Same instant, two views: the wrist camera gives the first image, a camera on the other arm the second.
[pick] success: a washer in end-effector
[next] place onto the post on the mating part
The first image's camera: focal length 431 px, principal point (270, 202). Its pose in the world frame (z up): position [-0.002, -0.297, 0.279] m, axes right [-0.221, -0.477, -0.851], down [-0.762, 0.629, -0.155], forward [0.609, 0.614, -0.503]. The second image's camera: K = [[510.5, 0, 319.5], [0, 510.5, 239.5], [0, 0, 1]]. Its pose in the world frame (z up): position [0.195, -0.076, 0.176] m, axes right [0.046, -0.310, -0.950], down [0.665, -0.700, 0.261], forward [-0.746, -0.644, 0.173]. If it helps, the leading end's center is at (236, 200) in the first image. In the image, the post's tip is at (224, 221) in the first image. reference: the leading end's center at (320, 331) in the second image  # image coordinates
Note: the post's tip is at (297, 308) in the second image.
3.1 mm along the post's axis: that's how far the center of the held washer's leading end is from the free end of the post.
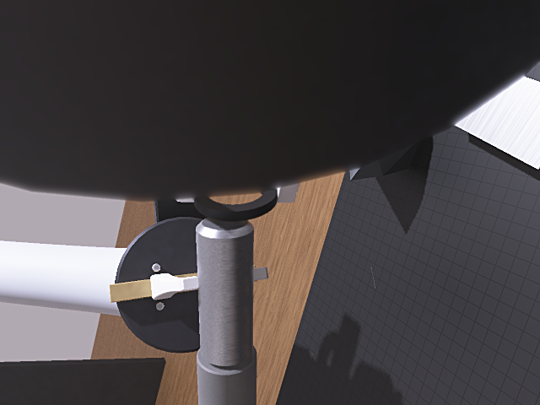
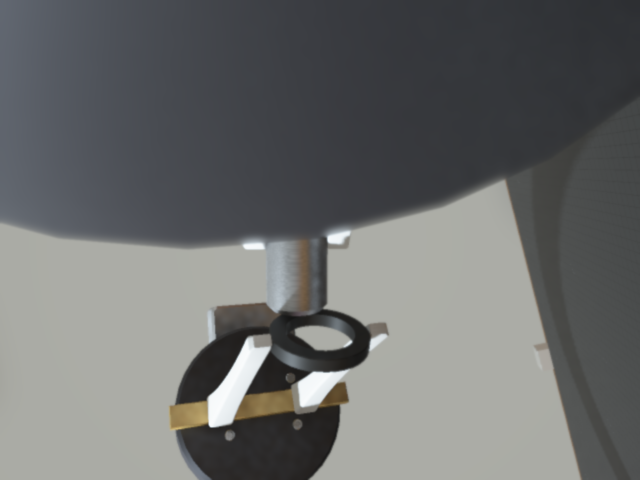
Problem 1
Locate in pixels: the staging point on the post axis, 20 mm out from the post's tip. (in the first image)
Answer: (224, 164)

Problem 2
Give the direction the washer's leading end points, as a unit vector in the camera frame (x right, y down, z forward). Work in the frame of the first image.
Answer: [0.01, 0.88, 0.48]

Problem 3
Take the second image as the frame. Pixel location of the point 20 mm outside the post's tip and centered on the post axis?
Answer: (297, 366)

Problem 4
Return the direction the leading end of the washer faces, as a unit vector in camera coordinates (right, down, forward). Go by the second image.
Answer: [0.09, -0.94, -0.33]

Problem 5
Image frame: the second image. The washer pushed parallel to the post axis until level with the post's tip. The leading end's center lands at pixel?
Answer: (320, 321)

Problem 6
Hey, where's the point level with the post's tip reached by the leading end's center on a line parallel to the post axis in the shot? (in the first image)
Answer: (236, 208)

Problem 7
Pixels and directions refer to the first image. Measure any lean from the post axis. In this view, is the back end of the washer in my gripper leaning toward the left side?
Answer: Yes

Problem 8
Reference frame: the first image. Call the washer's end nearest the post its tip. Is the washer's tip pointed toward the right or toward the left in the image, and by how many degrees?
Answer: Toward the right, 2°

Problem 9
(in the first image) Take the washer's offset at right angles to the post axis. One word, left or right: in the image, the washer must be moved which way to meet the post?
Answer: left

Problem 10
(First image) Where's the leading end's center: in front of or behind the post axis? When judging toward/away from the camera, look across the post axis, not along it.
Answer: behind

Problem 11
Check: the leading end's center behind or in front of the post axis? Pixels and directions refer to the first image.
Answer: behind

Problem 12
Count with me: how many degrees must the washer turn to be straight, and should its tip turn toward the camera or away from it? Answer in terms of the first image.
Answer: 11 degrees, toward the camera.

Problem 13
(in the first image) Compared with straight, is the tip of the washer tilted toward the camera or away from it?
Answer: The tip is tilted 11° away from the camera.

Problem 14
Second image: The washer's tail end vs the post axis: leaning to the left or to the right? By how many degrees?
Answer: left, 5°

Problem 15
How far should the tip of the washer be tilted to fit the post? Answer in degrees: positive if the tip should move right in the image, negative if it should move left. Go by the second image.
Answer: -5°
